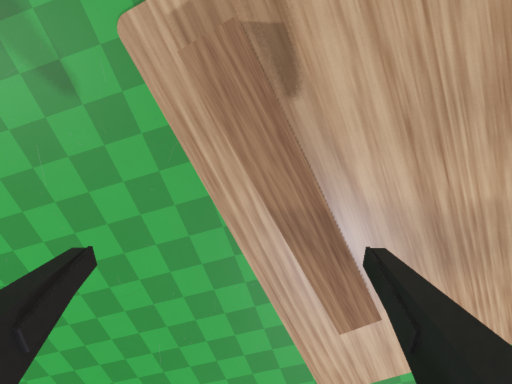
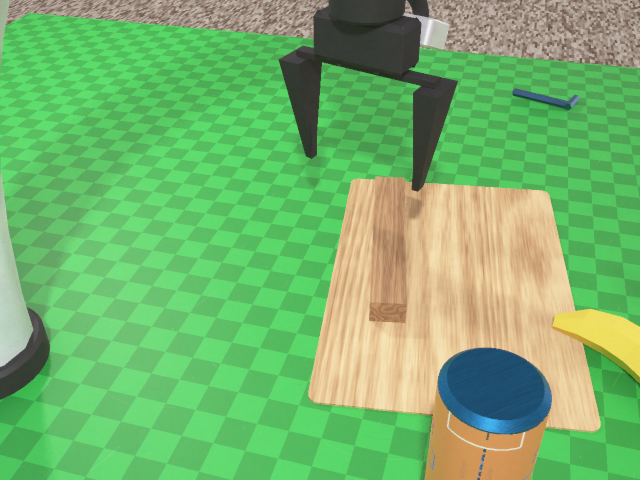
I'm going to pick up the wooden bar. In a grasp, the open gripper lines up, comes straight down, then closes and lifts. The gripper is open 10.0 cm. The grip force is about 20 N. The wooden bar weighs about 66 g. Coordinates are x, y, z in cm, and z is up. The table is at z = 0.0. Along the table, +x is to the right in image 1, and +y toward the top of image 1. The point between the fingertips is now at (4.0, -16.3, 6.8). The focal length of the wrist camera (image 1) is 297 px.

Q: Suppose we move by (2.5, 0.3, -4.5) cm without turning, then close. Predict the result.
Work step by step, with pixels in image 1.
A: Open fingertips: (187, 197) and (385, 197)
Their height above the table: 2.4 cm
Way in: clear.
Between the pads: nothing. They close 0.4 cm short of it.
Answer: The fingers miss it, and close on air.

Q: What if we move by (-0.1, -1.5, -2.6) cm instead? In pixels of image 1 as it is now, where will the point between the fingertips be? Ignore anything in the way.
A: (232, 248)

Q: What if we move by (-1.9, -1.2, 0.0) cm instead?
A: (180, 280)

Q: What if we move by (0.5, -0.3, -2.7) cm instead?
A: (245, 226)

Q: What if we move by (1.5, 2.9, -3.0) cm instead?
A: (268, 156)

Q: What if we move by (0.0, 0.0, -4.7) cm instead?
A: (237, 201)

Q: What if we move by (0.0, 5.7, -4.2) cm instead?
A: (232, 86)

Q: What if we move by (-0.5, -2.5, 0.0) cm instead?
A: (218, 306)
